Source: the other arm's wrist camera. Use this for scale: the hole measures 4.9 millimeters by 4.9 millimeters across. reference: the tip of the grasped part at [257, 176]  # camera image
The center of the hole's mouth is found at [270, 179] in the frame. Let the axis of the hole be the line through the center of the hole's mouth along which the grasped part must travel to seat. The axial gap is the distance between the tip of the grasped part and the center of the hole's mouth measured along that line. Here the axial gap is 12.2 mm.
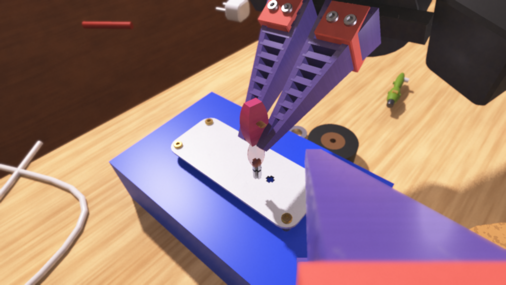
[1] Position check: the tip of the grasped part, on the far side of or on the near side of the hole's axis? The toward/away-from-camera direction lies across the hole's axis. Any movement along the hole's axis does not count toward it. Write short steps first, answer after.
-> Leading end at [257, 176], hole at [270, 179]
Gap along the axis ≈ 12.2 mm
Pushed straight in, it lands at [258, 190]
Its miss has a component of 10.5 px to the near side
Scale that way ≈ 1.47 px/mm
Offset = 10.5 / 1.47 = 7.1 mm
Final answer: near side
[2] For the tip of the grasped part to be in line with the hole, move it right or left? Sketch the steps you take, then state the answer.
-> Leading end at [257, 176], hole at [270, 179]
Gap along the axis ≈ 12.2 mm
Pushed straight in, it lands at [258, 190]
Its miss has a component of 12.1 px left
Scale that way ≈ 1.8 px/mm
Offset = 12.1 / 1.8 = 6.7 mm
Final answer: right
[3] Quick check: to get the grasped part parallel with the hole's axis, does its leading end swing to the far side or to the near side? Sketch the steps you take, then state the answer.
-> If it were straight, the grasped part would be seen about 37° from end-on
It's seen about 43° from end-on
Its upper end leans 43 - 37 = 6° to the far side, so its leading end points to the near side
Final answer: far side
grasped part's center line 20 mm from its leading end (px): [255, 147]
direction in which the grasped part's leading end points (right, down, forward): [0.04, 0.76, 0.65]
